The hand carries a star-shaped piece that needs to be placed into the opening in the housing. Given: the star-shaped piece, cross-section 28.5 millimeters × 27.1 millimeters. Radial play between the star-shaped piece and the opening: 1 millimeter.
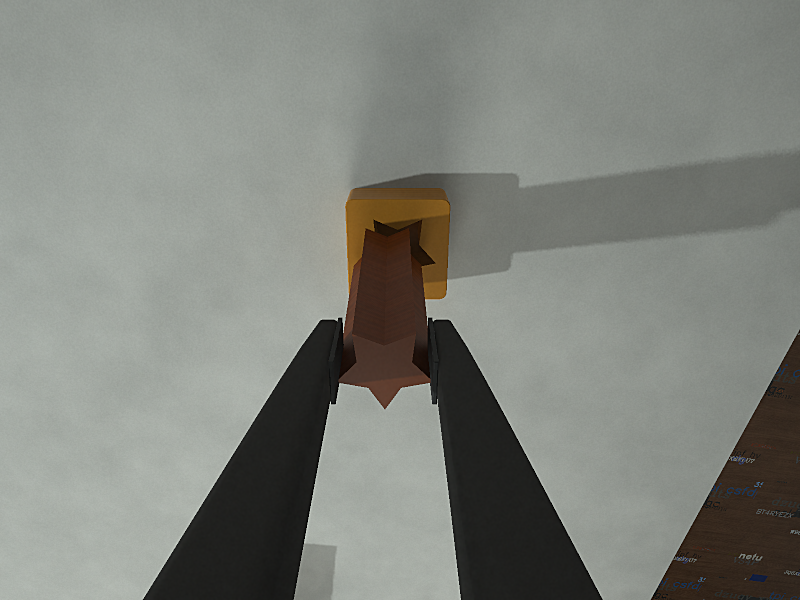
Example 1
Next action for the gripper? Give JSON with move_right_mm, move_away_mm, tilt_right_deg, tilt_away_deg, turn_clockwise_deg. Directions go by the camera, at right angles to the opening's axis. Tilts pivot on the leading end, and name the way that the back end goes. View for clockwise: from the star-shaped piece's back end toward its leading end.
{"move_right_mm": 4.2, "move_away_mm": -1.2, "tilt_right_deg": 0, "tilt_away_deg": -5, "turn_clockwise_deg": 0}

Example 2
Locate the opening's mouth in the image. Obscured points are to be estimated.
[397, 251]

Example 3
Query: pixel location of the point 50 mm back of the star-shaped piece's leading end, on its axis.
[385, 317]

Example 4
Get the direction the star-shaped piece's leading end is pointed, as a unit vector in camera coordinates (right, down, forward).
[0.00, -0.49, 0.87]

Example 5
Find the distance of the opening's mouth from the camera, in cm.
22.0 cm

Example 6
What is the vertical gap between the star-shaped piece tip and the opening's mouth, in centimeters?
0.1 cm

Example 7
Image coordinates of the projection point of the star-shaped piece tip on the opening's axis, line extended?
[397, 252]

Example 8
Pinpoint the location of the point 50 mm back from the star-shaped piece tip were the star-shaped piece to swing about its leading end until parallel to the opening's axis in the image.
[385, 305]

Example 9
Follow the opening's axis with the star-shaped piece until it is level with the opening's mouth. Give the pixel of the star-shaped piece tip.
[387, 254]
